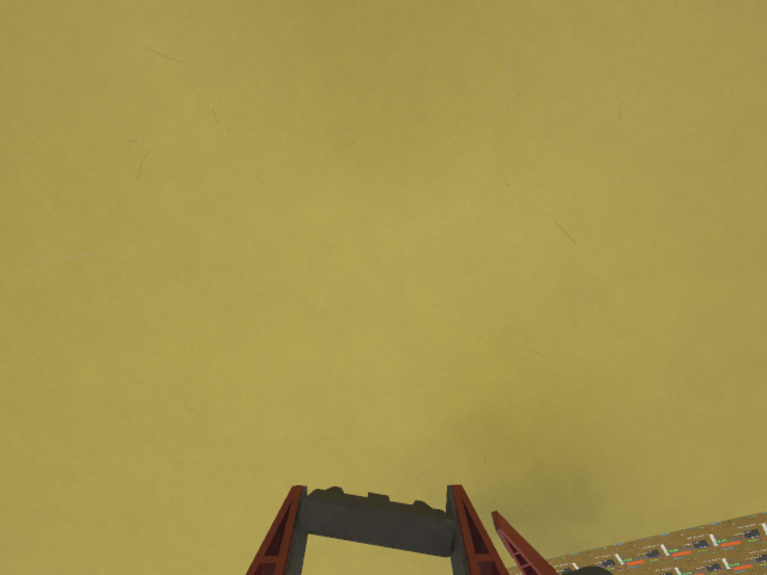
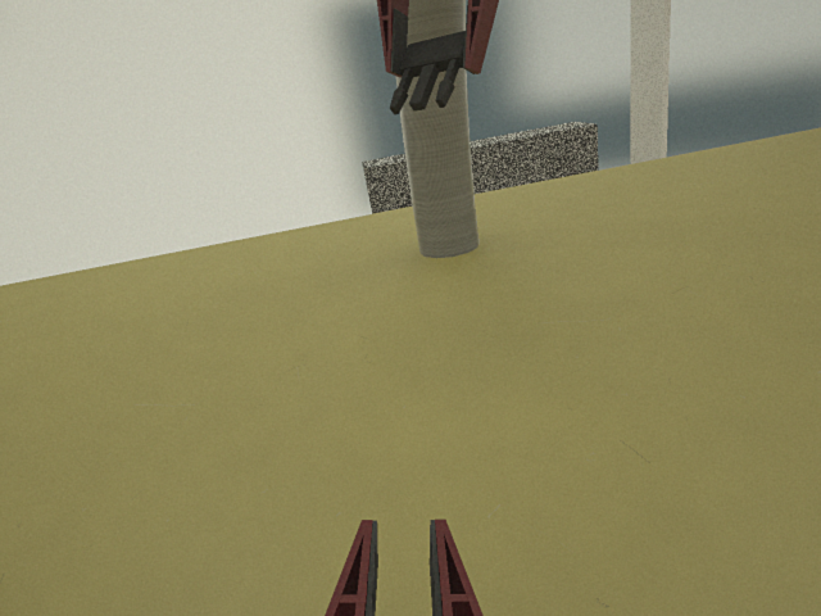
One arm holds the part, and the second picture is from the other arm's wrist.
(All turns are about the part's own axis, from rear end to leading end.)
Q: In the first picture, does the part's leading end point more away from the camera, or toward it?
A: away
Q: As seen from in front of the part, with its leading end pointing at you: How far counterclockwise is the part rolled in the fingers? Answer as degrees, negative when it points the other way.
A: +9
